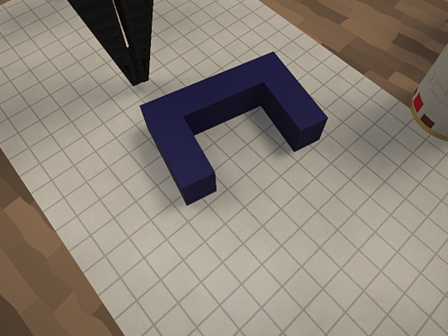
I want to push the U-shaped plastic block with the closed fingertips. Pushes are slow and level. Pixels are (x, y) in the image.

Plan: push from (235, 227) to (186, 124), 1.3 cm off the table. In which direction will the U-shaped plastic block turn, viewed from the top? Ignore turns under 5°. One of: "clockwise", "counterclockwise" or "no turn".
clockwise
